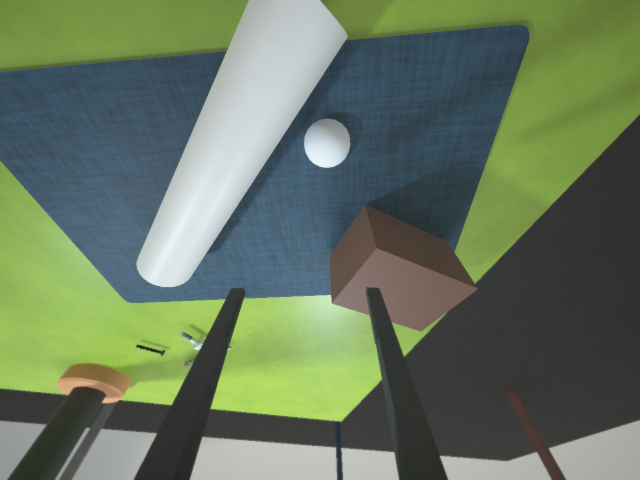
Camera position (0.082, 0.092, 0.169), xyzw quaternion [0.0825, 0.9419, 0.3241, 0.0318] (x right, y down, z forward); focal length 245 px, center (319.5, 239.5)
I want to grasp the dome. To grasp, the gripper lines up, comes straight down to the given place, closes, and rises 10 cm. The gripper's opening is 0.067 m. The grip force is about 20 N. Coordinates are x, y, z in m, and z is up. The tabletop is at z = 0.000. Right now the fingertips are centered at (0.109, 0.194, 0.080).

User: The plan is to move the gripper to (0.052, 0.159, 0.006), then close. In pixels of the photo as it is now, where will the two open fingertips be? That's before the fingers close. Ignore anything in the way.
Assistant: (332, 163) and (431, 162)

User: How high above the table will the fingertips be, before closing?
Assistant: 0.006 m

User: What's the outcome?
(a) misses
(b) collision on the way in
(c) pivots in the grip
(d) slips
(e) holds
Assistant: b

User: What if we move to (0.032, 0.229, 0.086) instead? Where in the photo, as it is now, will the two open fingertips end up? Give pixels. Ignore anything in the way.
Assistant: (389, 324) and (504, 324)

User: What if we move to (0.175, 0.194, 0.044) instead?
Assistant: (167, 261) and (263, 260)

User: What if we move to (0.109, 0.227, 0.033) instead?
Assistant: (274, 271) and (360, 271)

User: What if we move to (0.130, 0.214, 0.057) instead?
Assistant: (234, 287) and (332, 287)

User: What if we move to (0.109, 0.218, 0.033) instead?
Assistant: (271, 263) and (359, 263)

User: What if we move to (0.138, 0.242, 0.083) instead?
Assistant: (229, 345) and (328, 345)

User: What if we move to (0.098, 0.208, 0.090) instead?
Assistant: (267, 320) and (389, 319)

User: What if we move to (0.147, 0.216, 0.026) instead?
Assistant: (226, 261) and (309, 261)
